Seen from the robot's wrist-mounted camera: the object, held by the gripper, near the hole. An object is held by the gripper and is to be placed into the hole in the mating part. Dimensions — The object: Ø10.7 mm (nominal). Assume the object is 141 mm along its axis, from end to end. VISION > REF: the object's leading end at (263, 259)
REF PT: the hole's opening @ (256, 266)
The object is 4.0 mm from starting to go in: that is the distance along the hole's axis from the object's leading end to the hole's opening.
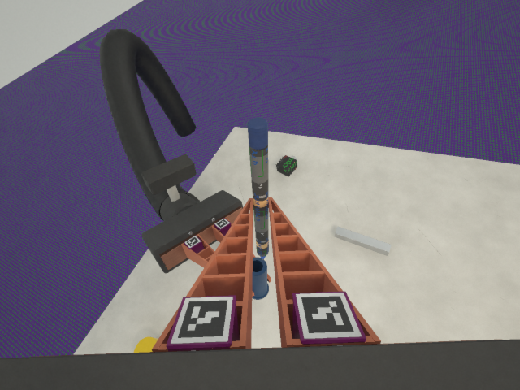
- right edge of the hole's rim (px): (263, 265)
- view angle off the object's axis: 28.8°
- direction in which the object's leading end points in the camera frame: [0.03, 0.69, 0.72]
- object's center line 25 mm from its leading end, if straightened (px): (262, 243)
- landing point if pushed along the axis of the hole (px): (263, 262)
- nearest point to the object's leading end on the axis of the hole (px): (256, 263)
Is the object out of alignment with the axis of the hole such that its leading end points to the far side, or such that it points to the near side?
far side
